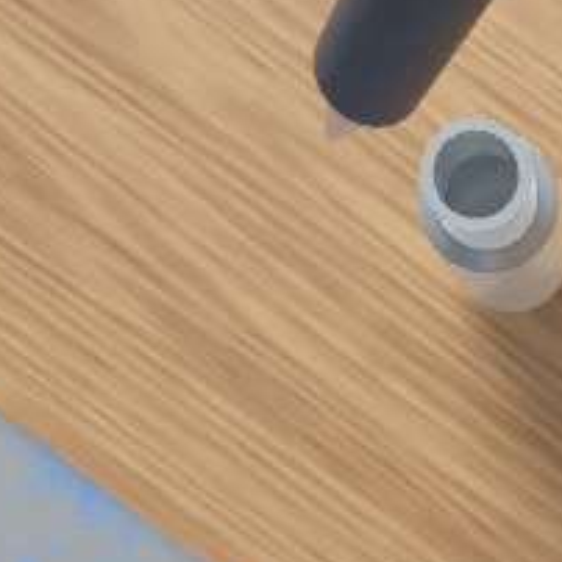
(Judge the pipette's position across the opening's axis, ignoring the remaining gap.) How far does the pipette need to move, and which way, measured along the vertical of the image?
10.0 mm toward the top
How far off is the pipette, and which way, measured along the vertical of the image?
10.0 mm toward the bottom
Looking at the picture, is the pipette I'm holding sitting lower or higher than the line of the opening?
lower
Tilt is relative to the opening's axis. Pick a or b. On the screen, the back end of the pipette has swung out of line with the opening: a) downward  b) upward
b
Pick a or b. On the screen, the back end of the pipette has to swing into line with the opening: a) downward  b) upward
a
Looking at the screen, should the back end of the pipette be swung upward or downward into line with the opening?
downward
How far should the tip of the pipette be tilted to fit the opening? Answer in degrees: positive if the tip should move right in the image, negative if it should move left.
+20.6°
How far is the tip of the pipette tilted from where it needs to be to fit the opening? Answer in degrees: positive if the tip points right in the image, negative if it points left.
-20.6°
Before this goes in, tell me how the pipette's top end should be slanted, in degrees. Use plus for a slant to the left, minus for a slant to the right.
+20.6°
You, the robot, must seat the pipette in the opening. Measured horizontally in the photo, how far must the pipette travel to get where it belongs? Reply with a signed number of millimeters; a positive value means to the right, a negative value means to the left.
+7.4 mm
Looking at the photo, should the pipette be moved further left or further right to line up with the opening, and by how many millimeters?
Further right, 7.4 mm
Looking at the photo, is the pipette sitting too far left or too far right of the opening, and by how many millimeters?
Too far left, 7.4 mm
